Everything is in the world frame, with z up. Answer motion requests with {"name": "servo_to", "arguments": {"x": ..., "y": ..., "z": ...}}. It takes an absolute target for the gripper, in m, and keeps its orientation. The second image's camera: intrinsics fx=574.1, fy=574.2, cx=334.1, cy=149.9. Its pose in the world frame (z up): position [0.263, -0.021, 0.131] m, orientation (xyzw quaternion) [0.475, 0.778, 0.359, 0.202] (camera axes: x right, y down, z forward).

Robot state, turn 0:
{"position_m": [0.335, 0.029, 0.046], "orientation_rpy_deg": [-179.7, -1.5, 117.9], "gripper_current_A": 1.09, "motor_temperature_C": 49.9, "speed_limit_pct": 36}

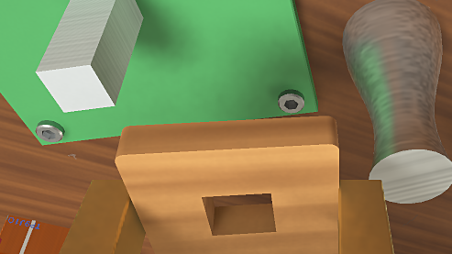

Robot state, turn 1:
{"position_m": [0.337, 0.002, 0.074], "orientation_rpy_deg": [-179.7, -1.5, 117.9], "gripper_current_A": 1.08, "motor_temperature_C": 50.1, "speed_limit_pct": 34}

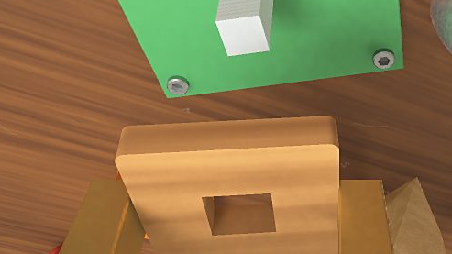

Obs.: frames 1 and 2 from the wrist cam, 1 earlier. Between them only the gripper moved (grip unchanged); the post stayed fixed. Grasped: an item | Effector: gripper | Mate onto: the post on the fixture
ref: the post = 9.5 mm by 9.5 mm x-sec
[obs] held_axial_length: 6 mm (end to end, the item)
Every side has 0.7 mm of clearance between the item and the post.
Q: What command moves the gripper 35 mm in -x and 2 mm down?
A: {"name": "servo_to", "arguments": {"x": 0.302, "y": 0.002, "z": 0.072}}
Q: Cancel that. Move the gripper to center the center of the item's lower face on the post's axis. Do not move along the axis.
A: {"name": "servo_to", "arguments": {"x": 0.338, "y": -0.001, "z": 0.074}}
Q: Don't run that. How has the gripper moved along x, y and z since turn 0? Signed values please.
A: [0.002, -0.027, 0.028]
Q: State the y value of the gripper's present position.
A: 0.002 m
